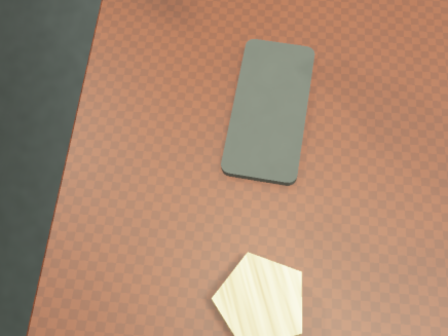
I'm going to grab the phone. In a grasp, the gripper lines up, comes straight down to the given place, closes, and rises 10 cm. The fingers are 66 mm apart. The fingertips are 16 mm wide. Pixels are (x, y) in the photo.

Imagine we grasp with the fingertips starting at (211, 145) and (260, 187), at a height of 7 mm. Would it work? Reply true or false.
false
